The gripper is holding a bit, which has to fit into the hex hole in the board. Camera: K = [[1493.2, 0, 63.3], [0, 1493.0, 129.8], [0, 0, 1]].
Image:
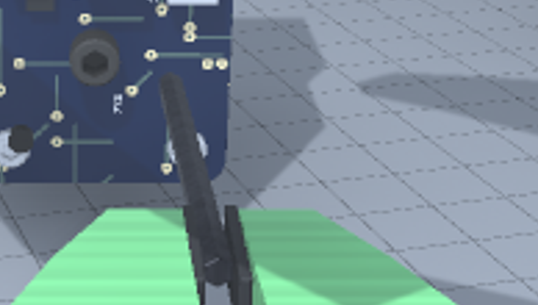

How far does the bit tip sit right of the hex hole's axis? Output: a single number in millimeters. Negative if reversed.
9.3

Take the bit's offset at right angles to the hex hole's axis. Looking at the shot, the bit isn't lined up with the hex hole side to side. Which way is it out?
Right

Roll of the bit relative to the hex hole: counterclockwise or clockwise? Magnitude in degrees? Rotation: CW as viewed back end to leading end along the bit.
Unclear from this view: probably between 18° clockwise and 11° counterclockwise. A closer look or another angle would help.

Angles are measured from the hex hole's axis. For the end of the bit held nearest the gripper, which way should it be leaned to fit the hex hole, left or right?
left

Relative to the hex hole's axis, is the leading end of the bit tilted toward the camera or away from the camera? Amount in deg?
0°
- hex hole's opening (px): (95, 64)
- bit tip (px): (169, 83)
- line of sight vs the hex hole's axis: 19°
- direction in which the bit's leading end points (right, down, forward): [-0.02, -0.37, 0.93]
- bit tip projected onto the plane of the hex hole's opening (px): (166, 62)
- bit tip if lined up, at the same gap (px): (95, 85)
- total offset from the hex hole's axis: 9.3 mm
